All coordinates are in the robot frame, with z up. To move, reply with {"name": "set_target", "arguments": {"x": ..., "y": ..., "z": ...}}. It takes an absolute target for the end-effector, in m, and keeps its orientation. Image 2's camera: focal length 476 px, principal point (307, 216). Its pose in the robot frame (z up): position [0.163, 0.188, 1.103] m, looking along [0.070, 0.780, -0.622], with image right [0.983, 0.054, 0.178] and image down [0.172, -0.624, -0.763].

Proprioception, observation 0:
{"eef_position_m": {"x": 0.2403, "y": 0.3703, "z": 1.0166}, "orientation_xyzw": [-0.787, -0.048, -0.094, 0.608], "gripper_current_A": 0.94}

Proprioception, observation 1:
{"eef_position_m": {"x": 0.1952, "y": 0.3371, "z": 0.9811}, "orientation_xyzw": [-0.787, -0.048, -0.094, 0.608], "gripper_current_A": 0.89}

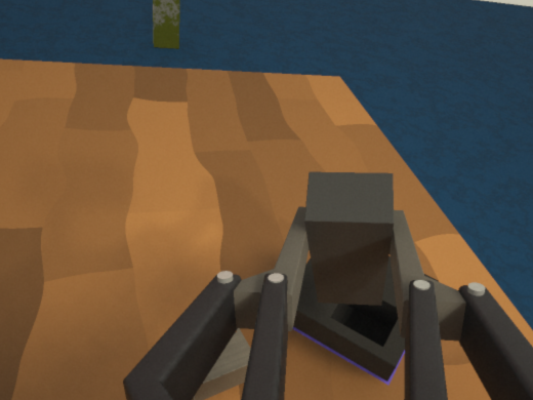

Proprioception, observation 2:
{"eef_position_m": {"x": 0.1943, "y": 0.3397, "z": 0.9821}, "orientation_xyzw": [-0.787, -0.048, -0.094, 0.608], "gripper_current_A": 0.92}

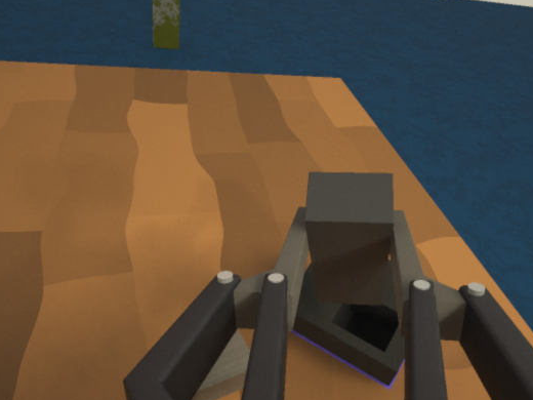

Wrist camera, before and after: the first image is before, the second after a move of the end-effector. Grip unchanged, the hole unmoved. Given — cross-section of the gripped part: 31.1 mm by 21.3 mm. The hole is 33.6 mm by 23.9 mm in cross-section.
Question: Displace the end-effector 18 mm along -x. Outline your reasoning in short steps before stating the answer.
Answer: Now at {"x": 0.1943, "y": 0.3397, "z": 0.9821}
Move by {"x": -0.0180, "y": 0.0000, "z": 0.0000}
x: 0.1943 - 0.0180 = 0.1763
y: 0.3397 + 0.0000 = 0.3397
z: 0.9821 + 0.0000 = 0.9821
=> {"name": "set_target", "arguments": {"x": 0.1763, "y": 0.3397, "z": 0.9821}}
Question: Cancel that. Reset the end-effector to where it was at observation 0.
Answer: {"name": "set_target", "arguments": {"x": 0.2403, "y": 0.3703, "z": 1.0166}}
